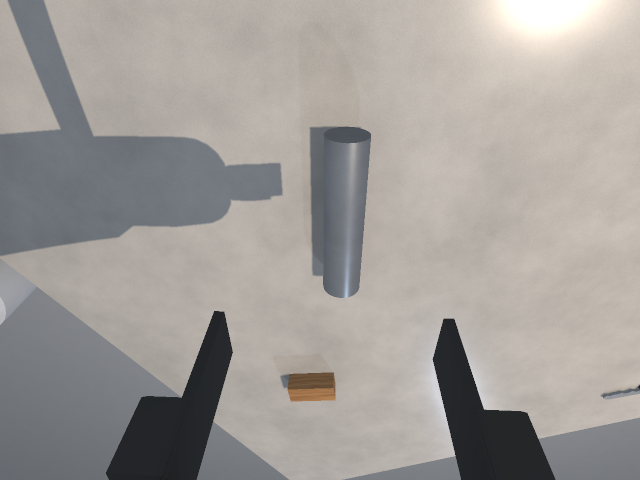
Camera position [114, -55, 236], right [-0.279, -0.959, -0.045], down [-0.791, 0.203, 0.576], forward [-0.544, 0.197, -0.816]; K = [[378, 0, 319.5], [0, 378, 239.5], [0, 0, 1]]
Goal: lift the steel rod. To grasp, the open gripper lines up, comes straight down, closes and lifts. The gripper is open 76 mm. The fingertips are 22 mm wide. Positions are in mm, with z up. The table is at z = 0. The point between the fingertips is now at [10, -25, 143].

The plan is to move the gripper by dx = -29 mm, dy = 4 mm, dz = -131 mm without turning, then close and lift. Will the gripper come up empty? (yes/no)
no

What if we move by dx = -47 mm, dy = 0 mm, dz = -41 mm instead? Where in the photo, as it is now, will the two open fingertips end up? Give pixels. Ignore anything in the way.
[284, 330] and [431, 335]

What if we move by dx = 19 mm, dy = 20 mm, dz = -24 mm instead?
[178, 262] and [367, 267]

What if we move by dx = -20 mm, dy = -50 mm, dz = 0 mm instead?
[372, 345] and [582, 352]

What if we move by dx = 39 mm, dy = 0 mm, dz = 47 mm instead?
[100, 380] and [463, 394]

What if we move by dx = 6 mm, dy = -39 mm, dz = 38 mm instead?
[323, 403] and [626, 416]

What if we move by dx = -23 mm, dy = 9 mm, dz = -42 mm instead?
[251, 299] and [405, 303]

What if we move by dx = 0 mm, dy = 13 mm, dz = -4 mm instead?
[200, 327] and [399, 334]

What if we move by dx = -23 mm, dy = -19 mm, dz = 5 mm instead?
[297, 372] and [499, 380]
